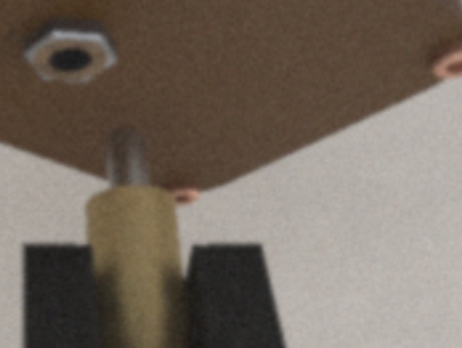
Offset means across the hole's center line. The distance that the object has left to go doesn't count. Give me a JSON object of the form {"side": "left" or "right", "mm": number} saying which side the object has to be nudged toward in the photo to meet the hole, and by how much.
{"side": "left", "mm": 7.0}
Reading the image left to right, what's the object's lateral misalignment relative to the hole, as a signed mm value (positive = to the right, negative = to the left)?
+7.0 mm
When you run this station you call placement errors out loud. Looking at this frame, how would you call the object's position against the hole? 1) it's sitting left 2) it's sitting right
2
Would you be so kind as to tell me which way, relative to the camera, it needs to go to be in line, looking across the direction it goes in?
Toward the camera
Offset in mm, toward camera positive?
-7.5 mm
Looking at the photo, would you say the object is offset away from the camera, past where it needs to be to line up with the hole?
Yes
